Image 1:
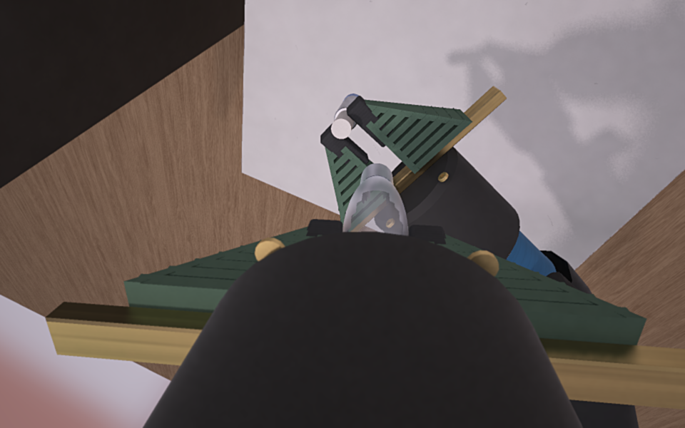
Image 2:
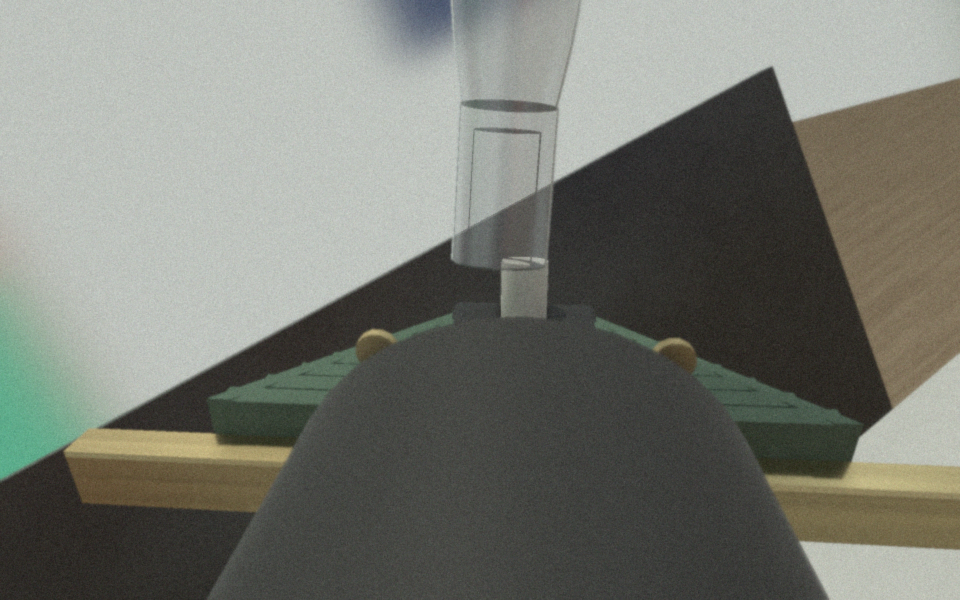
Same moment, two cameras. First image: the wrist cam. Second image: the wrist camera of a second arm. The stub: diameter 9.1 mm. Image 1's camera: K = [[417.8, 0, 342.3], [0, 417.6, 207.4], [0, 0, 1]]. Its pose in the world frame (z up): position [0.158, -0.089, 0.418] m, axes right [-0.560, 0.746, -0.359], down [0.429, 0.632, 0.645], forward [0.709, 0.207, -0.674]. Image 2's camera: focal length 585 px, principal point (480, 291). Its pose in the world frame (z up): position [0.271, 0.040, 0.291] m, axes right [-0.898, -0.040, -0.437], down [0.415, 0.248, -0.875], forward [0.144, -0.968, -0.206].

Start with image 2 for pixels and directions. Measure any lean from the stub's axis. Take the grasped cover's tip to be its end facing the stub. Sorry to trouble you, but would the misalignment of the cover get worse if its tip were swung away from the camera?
No
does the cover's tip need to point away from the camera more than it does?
yes
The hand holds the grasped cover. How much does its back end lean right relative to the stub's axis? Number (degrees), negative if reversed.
2.8
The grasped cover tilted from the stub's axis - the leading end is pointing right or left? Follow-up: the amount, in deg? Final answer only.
Left, 2.8 degrees
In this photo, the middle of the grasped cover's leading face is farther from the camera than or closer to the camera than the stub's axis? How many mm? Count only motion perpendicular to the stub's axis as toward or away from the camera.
Closer, 27 mm
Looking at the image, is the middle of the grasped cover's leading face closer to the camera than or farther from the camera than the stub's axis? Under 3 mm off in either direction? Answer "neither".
Closer
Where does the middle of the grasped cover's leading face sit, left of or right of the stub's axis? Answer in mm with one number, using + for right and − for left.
-4
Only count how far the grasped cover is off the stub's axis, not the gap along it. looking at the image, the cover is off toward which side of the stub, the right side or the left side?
the left side
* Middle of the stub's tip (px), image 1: (341, 128)
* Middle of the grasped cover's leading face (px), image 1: (376, 178)
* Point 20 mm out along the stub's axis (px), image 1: (336, 138)
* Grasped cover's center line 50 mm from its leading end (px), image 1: (375, 214)
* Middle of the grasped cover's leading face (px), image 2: (498, 263)
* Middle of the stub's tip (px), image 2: (524, 260)
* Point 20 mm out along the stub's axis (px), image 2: (527, 156)
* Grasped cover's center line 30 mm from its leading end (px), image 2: (512, 52)
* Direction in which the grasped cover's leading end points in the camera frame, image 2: [-0.06, 0.98, 0.19]
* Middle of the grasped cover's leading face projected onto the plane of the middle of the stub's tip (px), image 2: (498, 290)
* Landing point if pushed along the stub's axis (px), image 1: (377, 175)
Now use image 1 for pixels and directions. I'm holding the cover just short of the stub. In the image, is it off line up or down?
down
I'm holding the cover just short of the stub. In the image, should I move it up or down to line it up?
up
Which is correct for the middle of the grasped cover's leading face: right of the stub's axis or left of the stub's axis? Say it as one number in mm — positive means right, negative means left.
17
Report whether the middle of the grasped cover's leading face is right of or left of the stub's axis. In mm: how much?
Right, 17 mm
